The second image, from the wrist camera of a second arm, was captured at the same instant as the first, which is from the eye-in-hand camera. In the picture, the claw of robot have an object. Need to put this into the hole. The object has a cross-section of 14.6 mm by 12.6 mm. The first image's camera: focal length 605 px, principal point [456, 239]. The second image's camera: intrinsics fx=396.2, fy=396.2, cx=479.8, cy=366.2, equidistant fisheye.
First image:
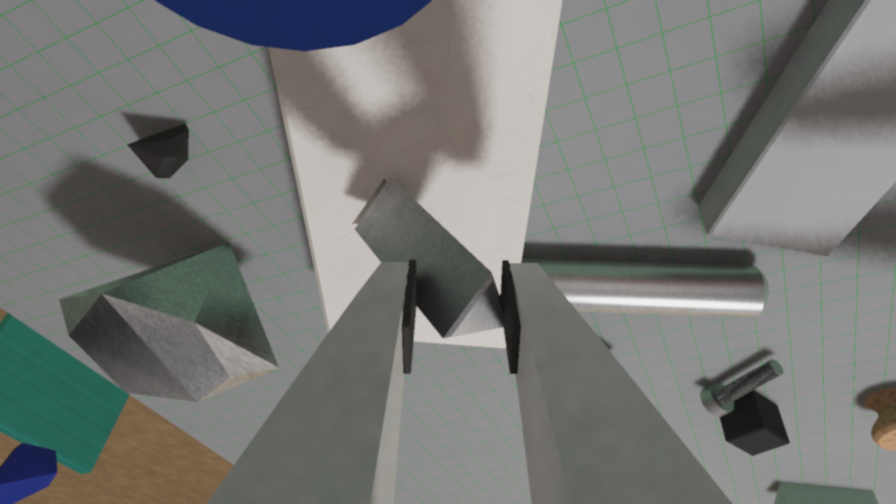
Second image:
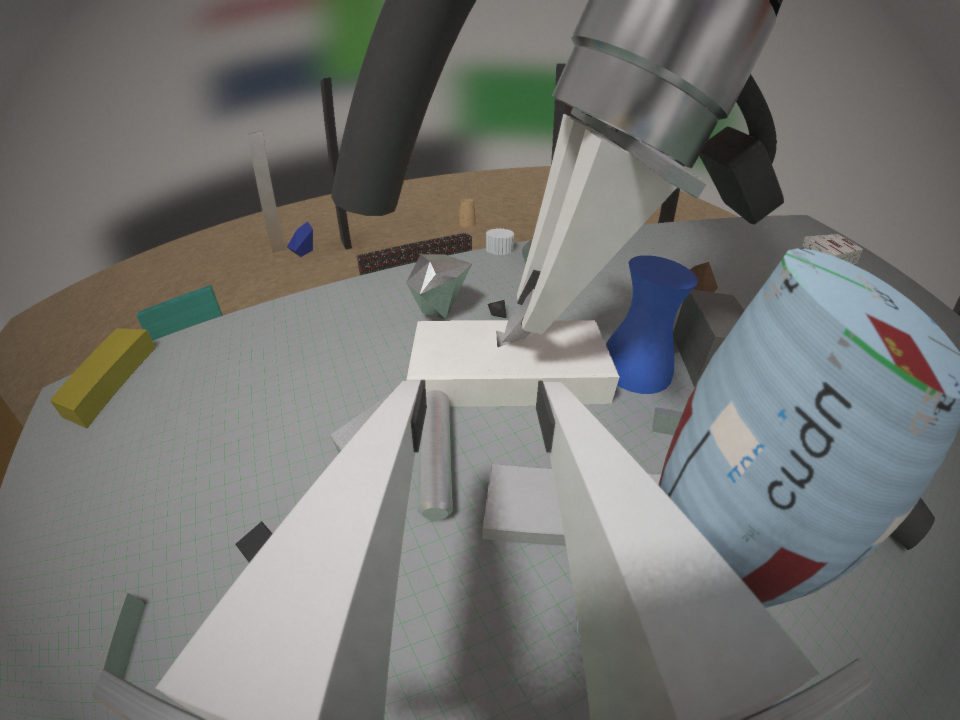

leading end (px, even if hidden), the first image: [384, 209]
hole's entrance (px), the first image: [386, 211]
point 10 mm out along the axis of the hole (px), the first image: [380, 240]
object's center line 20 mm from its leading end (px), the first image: [423, 250]
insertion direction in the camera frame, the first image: [0.07, -0.71, 0.70]
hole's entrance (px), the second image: [505, 338]
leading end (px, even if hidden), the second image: [511, 334]
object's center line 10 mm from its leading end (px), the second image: [516, 328]
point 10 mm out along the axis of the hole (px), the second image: [505, 324]
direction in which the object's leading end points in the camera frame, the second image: [-0.23, 0.28, 0.93]
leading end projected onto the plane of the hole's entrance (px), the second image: [510, 338]
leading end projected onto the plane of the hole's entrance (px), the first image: [386, 200]

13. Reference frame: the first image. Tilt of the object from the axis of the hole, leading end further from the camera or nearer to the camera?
further

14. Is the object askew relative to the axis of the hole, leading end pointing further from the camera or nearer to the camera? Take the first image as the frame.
further

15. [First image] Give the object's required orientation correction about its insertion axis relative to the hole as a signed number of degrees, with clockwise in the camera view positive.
-13°

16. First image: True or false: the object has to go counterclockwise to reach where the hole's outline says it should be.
True.

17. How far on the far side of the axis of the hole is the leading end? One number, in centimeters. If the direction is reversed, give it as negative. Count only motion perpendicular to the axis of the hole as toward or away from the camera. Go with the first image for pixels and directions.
-0.33

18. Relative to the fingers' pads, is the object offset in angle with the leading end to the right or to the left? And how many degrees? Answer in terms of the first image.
28 degrees left

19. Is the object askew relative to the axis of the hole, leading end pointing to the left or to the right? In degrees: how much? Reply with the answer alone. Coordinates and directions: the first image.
29 degrees left

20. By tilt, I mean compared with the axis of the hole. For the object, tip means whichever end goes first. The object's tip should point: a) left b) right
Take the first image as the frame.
b
